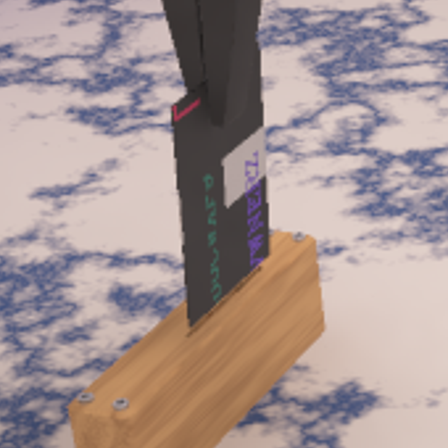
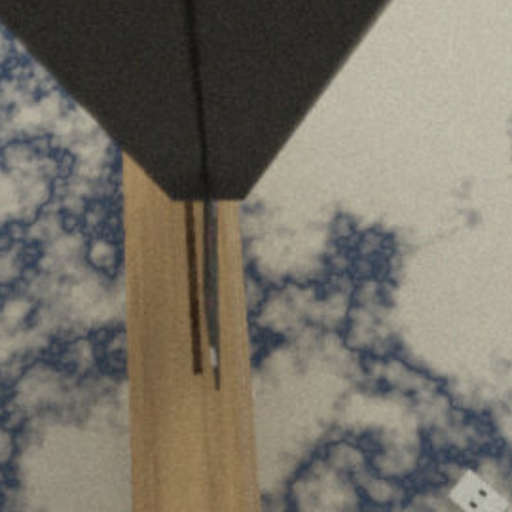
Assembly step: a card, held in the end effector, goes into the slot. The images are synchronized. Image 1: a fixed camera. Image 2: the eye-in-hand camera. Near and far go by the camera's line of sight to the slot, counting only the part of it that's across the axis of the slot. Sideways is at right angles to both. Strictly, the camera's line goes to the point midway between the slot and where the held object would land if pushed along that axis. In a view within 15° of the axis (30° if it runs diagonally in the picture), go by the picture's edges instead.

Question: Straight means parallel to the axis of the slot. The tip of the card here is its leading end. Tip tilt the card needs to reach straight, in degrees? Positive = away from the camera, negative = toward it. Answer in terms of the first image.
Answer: -6°

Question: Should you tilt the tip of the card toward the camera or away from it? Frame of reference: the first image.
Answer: toward

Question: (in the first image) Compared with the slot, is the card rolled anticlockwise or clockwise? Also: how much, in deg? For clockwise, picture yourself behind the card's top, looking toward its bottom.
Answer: clockwise, 3 deg

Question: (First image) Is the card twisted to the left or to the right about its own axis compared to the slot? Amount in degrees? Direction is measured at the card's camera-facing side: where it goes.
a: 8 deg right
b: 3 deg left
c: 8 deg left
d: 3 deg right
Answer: b

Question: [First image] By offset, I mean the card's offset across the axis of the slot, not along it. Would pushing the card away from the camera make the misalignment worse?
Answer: No

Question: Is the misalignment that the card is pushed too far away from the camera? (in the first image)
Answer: No

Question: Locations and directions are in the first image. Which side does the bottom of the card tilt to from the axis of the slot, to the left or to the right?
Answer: left

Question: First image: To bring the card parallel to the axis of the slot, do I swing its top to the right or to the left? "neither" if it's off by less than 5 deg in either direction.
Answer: neither

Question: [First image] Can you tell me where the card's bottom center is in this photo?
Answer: (230,290)

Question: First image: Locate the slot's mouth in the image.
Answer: (225,300)

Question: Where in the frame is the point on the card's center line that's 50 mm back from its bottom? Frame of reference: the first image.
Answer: (222,167)

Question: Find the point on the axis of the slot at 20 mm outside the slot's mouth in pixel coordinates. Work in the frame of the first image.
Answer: (218,251)

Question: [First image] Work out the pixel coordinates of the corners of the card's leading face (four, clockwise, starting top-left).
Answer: (190,326), (266,255), (268,256), (192,327)

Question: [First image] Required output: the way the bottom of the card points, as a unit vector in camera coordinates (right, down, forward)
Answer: [-0.01, 0.84, 0.55]

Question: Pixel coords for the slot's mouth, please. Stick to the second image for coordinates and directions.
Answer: (191,257)

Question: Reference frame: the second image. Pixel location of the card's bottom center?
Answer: (216,268)

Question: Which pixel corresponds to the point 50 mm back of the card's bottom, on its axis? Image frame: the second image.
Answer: (211,201)

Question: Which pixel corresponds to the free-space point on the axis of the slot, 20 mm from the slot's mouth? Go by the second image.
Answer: (177,229)

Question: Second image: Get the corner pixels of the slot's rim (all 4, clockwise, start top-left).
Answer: (181,151), (190,150), (202,373), (193,374)

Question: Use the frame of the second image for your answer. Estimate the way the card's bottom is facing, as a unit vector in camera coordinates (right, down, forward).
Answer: [0.04, 0.37, 0.93]

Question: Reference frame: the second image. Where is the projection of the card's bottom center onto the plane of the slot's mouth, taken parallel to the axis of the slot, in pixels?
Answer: (221,279)

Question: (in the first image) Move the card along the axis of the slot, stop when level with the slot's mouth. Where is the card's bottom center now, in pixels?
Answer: (233,310)

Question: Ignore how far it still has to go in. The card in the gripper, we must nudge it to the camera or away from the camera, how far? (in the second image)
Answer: Away from the camera, 8 mm.

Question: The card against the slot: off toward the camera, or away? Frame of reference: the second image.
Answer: toward the camera
